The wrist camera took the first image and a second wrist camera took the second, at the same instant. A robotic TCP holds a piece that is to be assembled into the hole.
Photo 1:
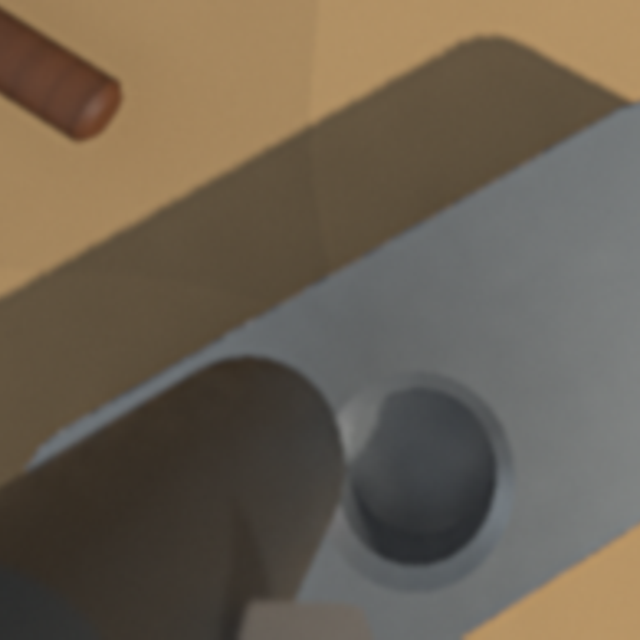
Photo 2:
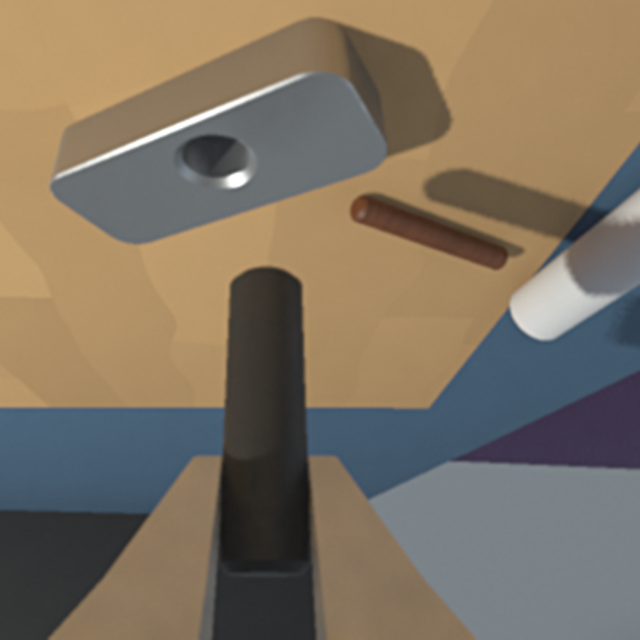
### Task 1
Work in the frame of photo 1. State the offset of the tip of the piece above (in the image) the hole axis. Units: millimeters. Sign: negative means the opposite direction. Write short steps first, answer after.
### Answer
Tip at [245, 463], hole at [416, 479]
Gap along the axis ≈ 31.5 mm
Pushed straight in, it lands at [299, 402]
Its miss has a component of 76.9 px up in the image
Scale that way ≈ 9.63 px/mm
Offset = 76.9 / 9.63 = 8.0 mm
=> 8.0
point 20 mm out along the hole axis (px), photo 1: [404, 528]
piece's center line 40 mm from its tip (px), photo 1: [102, 623]
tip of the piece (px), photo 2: [266, 280]
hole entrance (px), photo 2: [215, 162]
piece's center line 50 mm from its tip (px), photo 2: [265, 494]
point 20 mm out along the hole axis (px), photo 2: [211, 224]
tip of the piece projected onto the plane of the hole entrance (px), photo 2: [266, 180]
